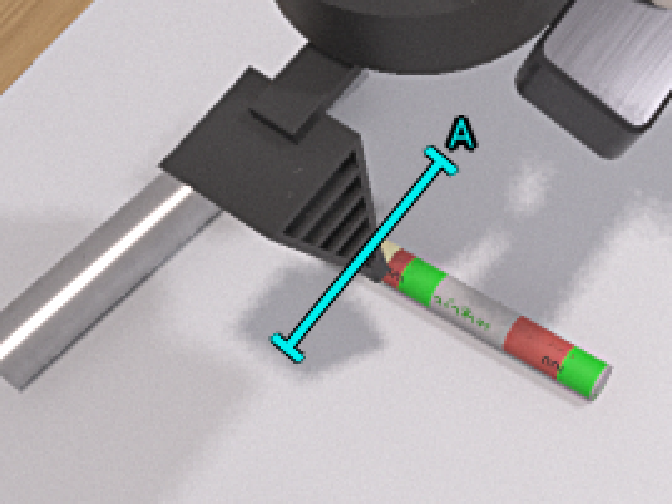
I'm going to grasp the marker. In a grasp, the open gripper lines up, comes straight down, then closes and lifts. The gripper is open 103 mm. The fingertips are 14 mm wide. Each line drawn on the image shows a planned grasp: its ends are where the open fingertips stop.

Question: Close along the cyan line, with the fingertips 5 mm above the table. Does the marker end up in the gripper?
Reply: Yes
